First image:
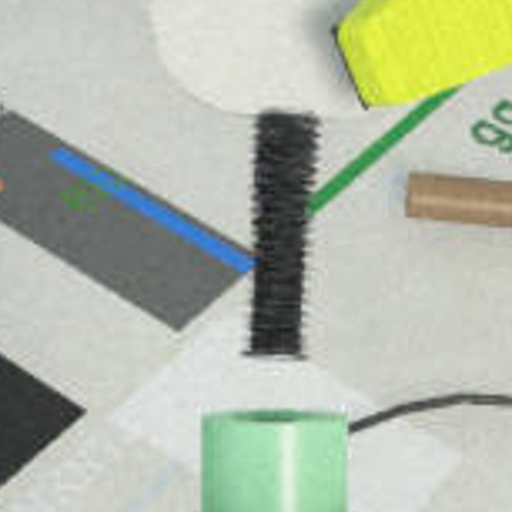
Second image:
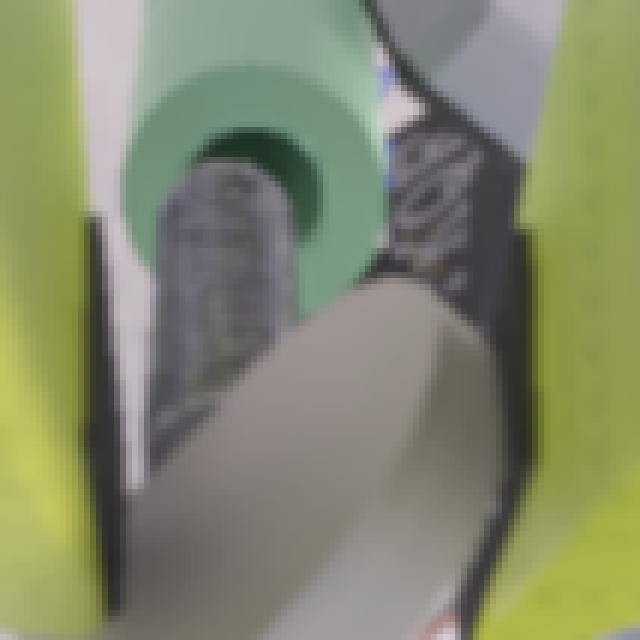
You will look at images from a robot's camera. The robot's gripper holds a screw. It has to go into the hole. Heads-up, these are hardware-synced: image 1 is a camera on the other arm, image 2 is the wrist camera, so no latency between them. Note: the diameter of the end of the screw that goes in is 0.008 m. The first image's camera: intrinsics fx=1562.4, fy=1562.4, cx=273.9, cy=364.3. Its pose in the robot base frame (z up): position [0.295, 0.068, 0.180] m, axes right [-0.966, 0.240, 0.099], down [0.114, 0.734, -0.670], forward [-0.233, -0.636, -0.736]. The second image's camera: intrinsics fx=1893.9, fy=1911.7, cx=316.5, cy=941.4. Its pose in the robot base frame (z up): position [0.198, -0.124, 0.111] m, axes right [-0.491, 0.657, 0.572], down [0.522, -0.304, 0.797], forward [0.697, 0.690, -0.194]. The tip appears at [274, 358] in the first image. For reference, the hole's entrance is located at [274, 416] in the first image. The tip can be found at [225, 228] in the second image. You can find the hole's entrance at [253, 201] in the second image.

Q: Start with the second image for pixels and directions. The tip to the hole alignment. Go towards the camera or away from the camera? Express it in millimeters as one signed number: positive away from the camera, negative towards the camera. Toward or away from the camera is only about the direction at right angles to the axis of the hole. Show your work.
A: The second image: tip at [225, 228], hole at [253, 201]
The first image: tip at [274, 358], hole at [274, 416]
Let g be the gap along the axis, d the offset away from the second image's camera, and s the offset to the right in the second image
s ≈ -1.6 mm
In the second image it looks 1.5 mm out along the axis: 0.44 g + 0.9 d + 0.01 s = 1.5
In the first image it looks 6.3 mm out along the axis: 0.99 g - 0.07 d - 0.08 s = 6.3
Solving: g = 6.1 mm, d = -1.3 mm
So: 1.3
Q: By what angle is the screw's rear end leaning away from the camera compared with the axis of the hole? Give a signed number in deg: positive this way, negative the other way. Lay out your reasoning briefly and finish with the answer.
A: If it were straight, the screw would be seen about 27° from end-on
It's seen about 24° from end-on
Its rear end leans 27 - 24 = 3° towards the camera, so its tip points away from the camera
So: -3
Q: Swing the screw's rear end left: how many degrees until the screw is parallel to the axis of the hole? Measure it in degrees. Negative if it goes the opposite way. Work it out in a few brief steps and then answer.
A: Tip at [225, 228]
30 mm back along its center line: [222, 513]
If it were straight, that would be at [210, 544]
The difference has a component of 10.6 px right
At about 21.88 px/mm, that's 10.6 / 21.88 = 0.5 mm
Its rear end leans asin(0.5 / 30) = 1° that way, so its tip points left
So: 1
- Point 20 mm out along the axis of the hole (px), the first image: [274, 230]
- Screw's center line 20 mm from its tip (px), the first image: [284, 174]
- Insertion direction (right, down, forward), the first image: [0.00, 1.00, 0.07]
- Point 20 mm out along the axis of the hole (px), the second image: [248, 383]
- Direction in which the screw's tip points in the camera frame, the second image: [-0.03, -0.70, 0.72]
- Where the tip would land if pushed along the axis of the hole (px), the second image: [227, 178]
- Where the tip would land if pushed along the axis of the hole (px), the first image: [274, 414]
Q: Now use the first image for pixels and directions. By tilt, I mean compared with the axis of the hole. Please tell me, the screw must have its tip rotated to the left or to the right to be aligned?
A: To the right.
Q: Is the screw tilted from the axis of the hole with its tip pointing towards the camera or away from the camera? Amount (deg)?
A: 1° towards
